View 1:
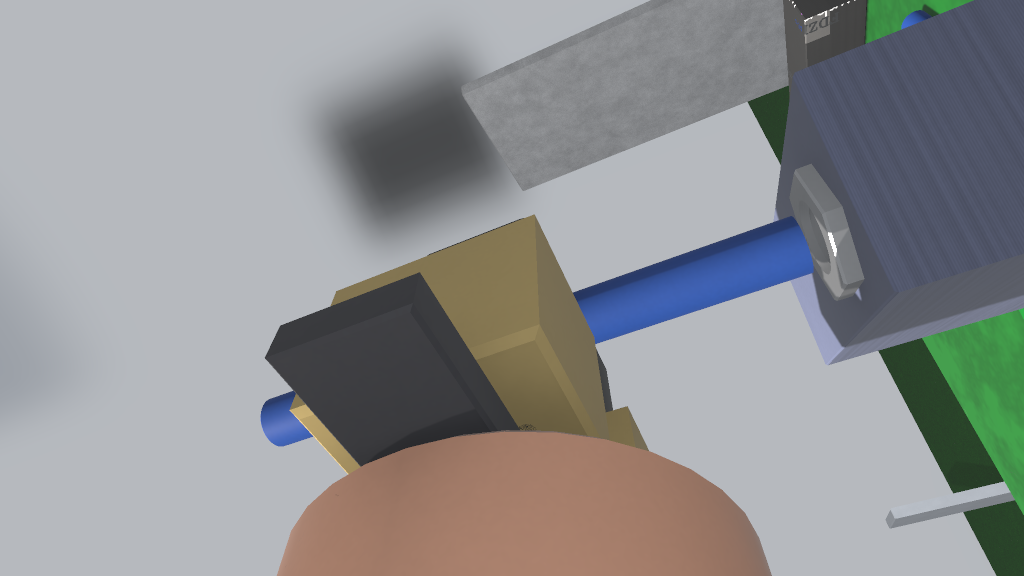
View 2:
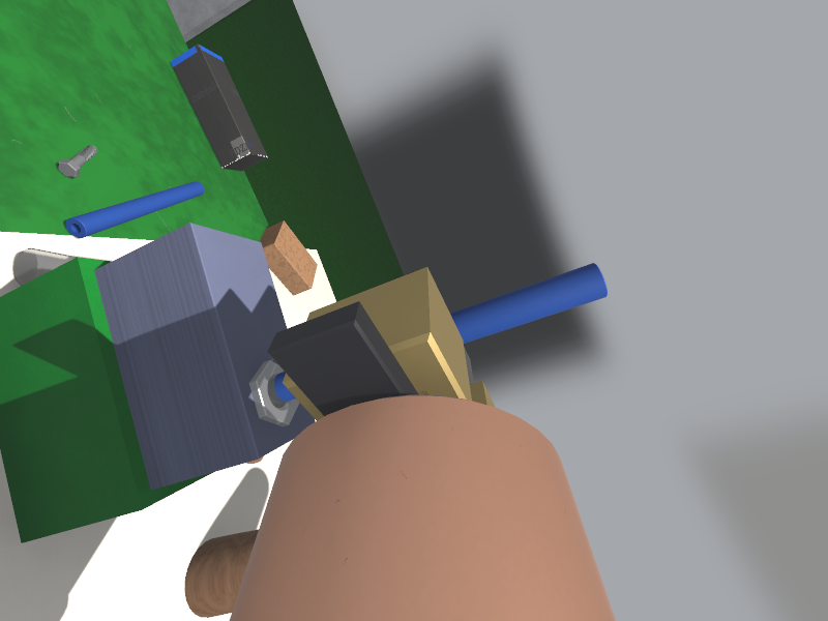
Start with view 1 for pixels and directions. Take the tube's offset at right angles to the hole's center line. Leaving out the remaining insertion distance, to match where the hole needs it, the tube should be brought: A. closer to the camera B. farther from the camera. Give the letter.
A

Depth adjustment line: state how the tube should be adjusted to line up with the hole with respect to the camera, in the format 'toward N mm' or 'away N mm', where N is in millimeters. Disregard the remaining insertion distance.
toward 1 mm
